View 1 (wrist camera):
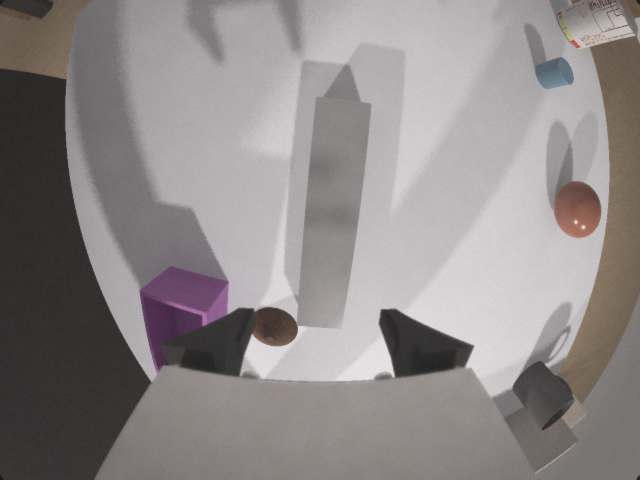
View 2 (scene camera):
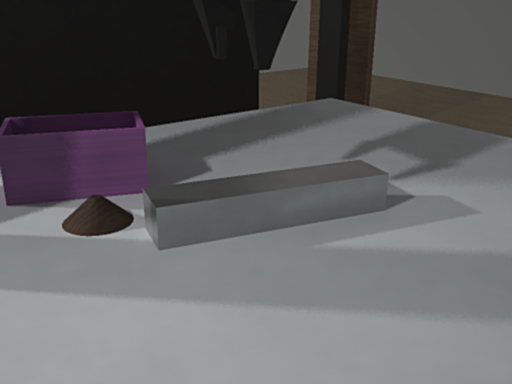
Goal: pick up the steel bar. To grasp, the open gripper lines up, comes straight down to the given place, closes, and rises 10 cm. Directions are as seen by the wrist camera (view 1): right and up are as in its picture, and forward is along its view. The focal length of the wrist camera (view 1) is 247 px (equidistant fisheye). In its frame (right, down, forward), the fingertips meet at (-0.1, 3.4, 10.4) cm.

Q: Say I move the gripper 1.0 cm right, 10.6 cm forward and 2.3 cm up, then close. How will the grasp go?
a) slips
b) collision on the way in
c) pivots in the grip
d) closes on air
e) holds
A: c
